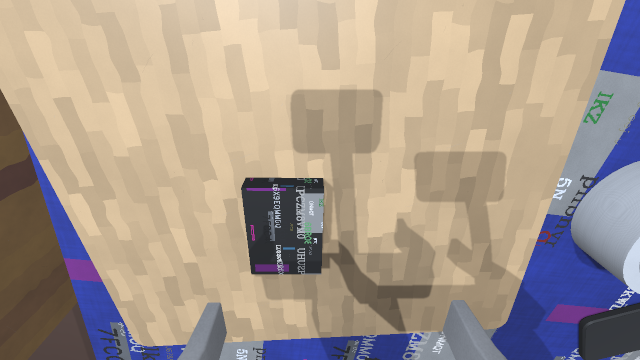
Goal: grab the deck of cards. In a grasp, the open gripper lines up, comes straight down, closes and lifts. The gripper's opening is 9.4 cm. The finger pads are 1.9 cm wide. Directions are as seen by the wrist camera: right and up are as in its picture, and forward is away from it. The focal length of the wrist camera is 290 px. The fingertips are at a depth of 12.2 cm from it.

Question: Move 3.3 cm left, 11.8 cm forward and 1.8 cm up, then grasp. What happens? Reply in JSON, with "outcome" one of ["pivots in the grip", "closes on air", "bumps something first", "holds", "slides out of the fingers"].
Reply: {"outcome": "holds"}

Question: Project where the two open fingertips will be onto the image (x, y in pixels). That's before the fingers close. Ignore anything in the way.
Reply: (231, 228) and (345, 228)

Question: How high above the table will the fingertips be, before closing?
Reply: 0.5 cm
